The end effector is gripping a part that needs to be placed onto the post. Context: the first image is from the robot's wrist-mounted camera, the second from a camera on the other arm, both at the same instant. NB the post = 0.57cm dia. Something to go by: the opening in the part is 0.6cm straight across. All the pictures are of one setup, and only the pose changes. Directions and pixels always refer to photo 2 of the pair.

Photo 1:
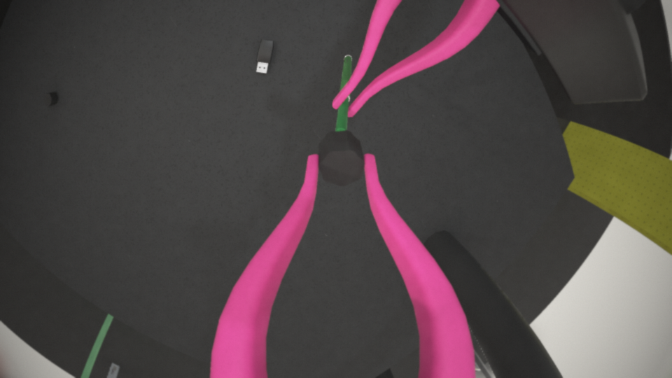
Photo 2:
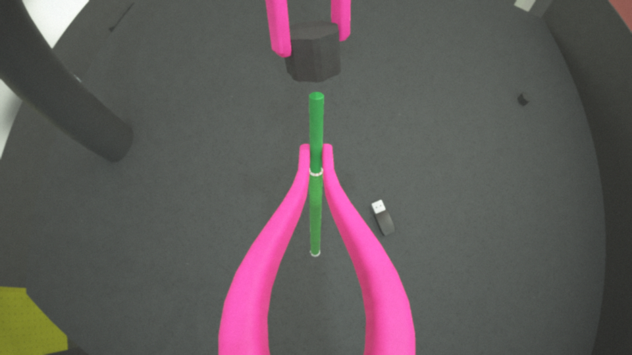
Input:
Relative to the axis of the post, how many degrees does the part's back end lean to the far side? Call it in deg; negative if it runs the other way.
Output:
-3.7
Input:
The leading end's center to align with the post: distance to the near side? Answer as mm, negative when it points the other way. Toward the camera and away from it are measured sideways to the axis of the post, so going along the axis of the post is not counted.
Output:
1.3
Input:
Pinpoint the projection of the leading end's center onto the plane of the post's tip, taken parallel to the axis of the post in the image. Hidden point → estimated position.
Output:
[314, 93]

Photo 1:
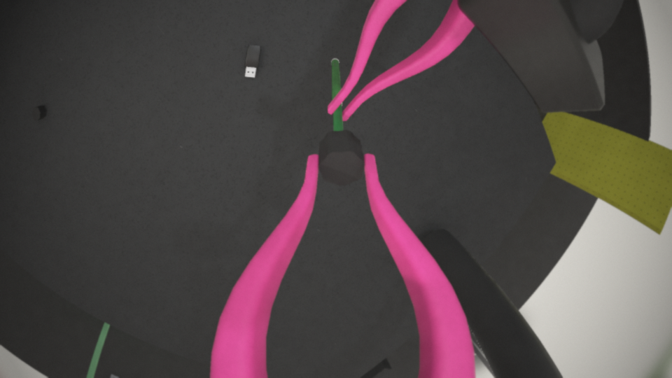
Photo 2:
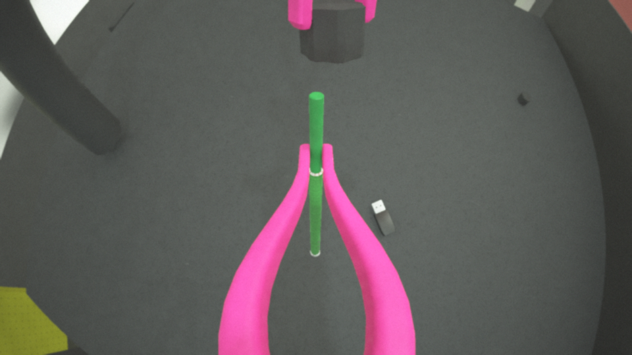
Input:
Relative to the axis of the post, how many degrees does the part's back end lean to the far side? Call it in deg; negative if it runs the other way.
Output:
0.3
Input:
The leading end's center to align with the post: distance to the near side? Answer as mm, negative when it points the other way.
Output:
-6.7
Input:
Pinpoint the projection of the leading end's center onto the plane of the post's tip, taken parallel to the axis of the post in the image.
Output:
[329, 104]

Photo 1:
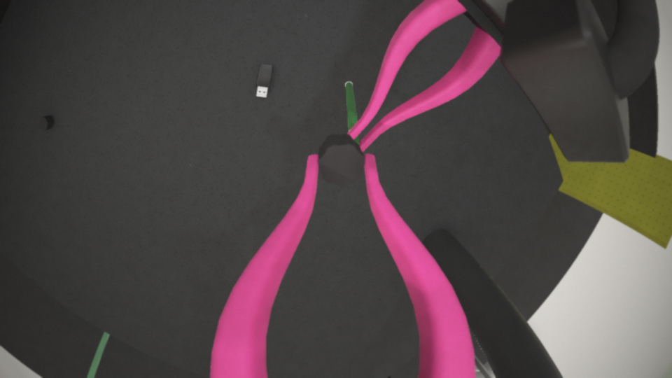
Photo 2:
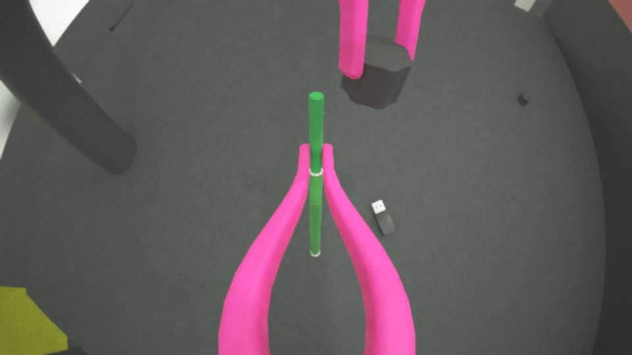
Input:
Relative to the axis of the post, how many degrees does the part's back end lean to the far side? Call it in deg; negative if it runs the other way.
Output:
-12.2
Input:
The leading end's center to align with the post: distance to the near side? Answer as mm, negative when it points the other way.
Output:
-7.1
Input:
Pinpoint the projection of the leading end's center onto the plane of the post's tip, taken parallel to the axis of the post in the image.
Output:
[366, 109]

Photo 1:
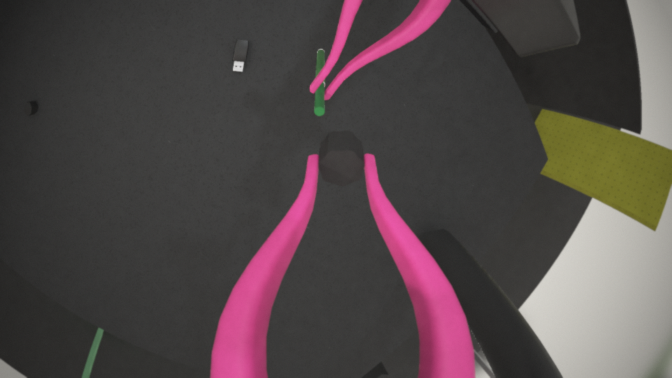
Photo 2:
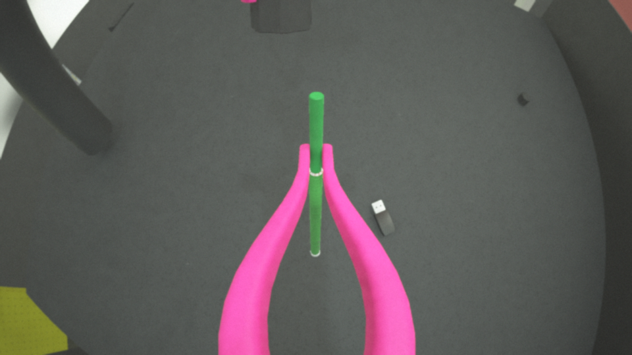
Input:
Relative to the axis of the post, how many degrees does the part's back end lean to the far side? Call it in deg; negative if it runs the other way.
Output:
1.9
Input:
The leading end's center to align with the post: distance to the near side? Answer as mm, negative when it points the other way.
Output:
-0.5
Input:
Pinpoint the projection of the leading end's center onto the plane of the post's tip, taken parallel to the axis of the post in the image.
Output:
[286, 96]

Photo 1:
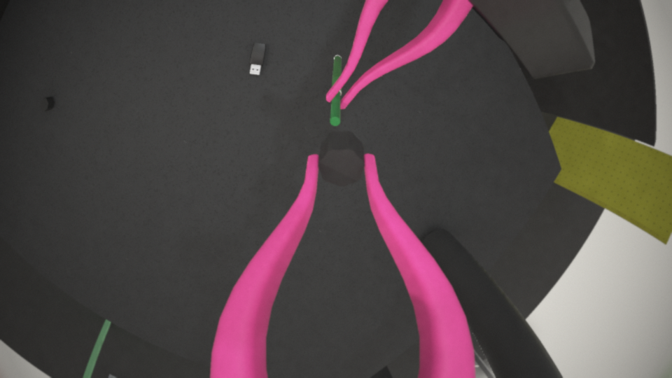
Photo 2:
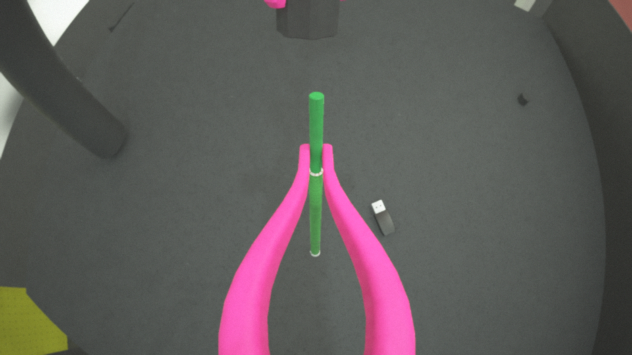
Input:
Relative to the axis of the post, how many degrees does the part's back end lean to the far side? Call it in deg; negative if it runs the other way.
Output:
-0.8
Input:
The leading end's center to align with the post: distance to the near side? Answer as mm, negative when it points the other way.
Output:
-1.8
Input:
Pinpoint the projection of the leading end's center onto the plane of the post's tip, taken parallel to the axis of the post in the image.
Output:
[308, 97]

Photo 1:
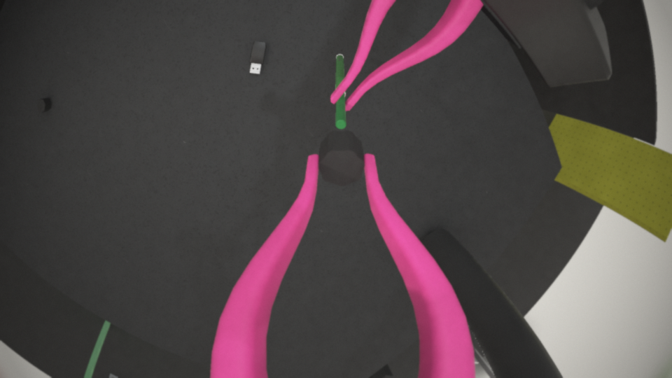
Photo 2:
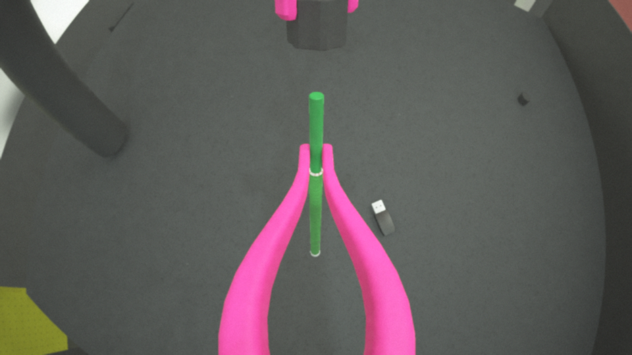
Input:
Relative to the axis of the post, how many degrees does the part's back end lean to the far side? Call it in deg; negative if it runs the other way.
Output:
0.0
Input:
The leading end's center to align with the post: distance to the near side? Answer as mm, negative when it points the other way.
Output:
0.0
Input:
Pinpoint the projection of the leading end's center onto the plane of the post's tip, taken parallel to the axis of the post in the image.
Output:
[316, 95]
